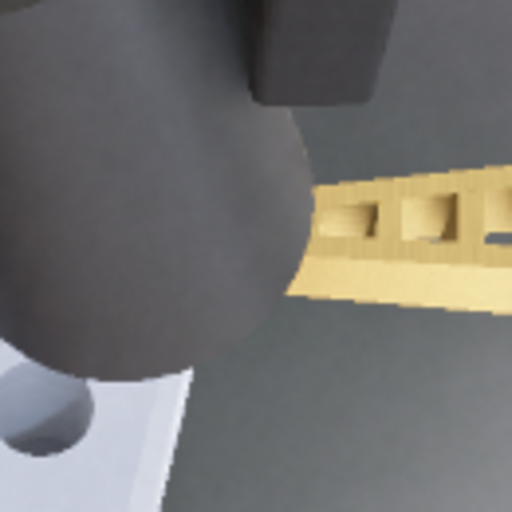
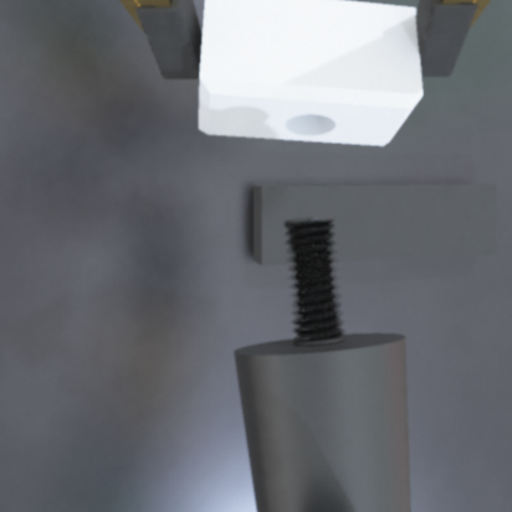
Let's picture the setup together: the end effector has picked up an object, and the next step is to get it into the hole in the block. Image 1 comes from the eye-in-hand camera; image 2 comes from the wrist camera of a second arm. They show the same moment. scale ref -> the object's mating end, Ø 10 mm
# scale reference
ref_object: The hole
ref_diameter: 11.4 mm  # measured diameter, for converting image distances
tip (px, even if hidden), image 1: (170, 307)
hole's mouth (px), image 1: (41, 407)
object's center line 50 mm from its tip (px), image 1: (66, 55)
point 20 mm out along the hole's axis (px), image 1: (38, 327)
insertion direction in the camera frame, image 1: [0.03, 0.40, 0.92]
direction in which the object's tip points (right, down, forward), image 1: [0.22, 0.32, 0.92]
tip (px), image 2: (308, 219)
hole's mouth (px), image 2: (310, 125)
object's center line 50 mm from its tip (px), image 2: (333, 506)
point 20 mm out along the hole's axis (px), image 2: (310, 211)
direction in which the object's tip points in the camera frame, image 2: [-0.09, -0.98, 0.20]
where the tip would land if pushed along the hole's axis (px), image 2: (308, 99)
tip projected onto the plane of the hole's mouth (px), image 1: (159, 410)
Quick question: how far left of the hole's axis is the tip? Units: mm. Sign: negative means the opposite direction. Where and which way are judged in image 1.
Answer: -12.6
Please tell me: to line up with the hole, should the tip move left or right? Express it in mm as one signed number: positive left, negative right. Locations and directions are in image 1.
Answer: 12.6
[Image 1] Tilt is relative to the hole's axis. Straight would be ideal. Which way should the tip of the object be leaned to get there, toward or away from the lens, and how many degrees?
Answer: Toward the lens, 4°
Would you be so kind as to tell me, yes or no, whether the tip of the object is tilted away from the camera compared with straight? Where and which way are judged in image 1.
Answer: Yes
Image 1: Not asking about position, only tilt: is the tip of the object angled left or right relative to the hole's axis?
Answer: right
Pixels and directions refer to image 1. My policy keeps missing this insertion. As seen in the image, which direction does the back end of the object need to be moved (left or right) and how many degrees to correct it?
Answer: Right, 11 degrees
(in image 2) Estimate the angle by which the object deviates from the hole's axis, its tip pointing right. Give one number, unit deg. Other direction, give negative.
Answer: -5
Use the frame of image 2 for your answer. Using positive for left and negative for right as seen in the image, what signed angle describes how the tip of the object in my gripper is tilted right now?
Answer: 5°
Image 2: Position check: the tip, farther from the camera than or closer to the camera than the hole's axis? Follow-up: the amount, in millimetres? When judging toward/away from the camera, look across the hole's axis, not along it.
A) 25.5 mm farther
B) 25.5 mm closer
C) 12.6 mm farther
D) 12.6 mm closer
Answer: D
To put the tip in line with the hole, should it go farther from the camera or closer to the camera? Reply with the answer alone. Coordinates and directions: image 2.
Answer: farther
